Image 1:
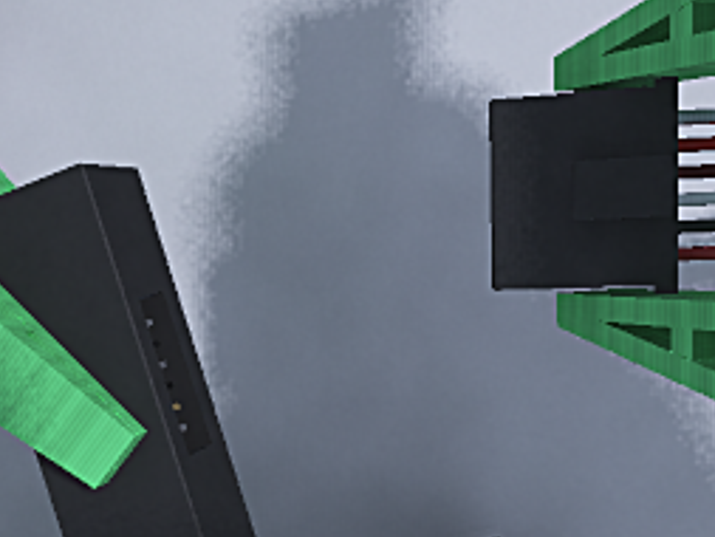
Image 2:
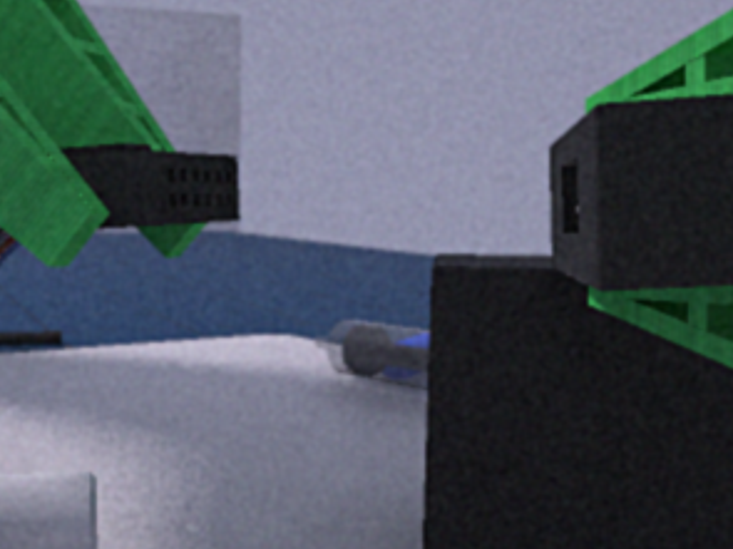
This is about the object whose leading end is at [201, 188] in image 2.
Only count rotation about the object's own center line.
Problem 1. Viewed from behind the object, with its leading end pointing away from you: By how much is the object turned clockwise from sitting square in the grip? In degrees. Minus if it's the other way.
+1
